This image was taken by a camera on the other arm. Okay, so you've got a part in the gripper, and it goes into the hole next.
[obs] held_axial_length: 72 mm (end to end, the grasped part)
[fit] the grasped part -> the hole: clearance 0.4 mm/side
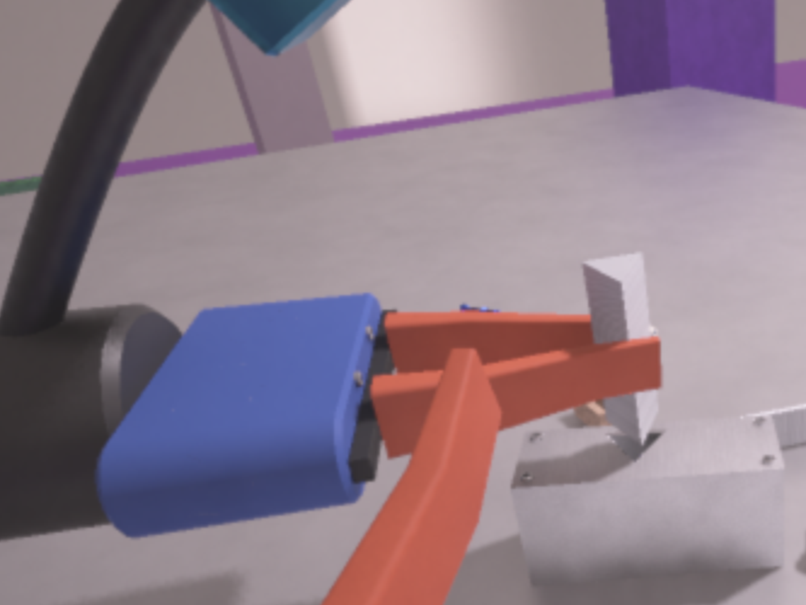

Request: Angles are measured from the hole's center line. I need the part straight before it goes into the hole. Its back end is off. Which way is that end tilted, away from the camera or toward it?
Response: Toward the camera.
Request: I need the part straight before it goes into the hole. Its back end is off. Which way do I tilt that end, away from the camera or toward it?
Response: Away from the camera.
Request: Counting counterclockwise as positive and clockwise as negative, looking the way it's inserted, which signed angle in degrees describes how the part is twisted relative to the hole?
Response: 11°
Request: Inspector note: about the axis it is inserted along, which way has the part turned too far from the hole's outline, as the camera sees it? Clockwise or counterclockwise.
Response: counterclockwise
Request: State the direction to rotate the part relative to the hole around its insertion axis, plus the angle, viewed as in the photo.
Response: clockwise, 11°
